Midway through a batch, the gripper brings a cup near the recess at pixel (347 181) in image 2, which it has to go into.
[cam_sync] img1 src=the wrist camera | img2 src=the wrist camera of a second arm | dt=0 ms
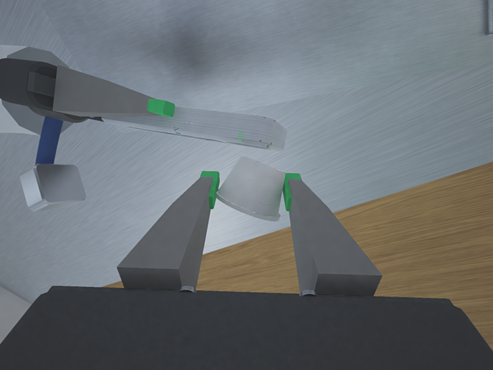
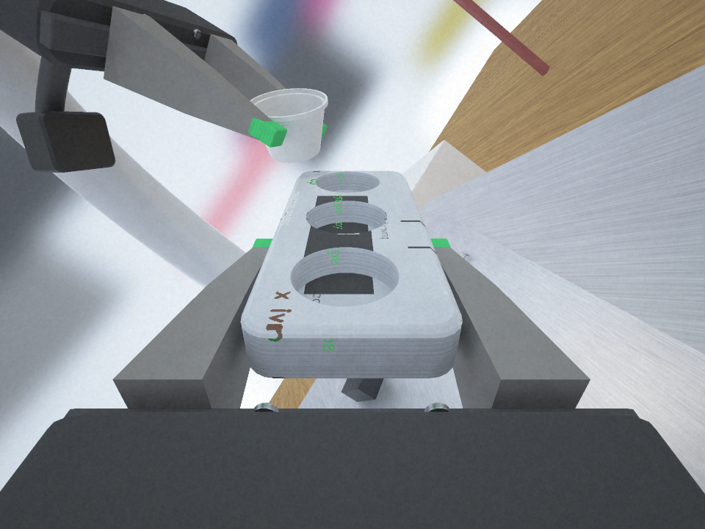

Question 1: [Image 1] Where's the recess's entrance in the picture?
[248, 145]
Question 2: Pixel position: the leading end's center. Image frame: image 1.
[263, 163]
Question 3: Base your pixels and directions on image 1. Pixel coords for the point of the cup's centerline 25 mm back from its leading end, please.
[246, 205]
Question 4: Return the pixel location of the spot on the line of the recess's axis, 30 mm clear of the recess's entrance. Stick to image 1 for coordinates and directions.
[241, 189]
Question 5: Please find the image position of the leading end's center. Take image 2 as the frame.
[295, 151]
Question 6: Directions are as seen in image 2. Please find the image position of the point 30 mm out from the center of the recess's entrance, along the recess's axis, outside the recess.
[347, 116]
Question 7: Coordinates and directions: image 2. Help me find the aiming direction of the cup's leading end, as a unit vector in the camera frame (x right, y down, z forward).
[0.06, 0.74, 0.67]
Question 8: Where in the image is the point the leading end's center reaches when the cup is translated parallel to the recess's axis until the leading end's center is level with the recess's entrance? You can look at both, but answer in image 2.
[296, 169]
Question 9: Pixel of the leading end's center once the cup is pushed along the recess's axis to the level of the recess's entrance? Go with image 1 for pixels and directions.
[266, 146]
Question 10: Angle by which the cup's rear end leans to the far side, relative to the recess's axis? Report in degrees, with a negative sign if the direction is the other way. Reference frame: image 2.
-11
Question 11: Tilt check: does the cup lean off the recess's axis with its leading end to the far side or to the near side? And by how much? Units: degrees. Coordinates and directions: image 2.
Far side, 11 degrees
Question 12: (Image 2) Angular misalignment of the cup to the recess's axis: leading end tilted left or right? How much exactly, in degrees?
Right, 4 degrees
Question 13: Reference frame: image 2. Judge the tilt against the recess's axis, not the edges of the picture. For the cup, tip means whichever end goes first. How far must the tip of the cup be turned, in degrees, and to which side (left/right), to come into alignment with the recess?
4 degrees, left
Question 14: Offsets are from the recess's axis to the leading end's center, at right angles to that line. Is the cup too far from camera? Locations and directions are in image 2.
Yes
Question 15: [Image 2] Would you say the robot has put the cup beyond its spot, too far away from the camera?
Yes
